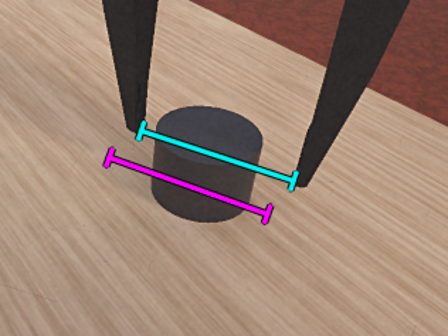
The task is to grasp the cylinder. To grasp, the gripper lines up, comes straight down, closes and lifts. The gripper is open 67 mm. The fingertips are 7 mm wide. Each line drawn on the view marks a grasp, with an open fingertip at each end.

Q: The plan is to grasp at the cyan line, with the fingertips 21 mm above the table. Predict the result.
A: It's held firmly, and lifts cleanly.
